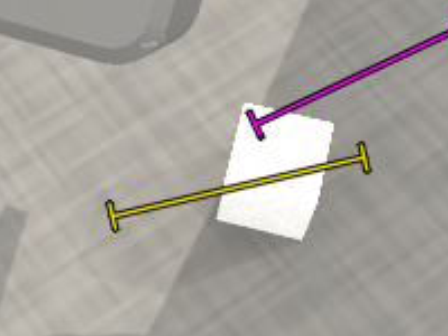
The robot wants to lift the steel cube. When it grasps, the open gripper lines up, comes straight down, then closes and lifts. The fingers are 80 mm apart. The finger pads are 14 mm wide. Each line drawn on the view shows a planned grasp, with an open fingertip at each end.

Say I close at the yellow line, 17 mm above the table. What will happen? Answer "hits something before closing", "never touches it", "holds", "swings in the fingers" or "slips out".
holds
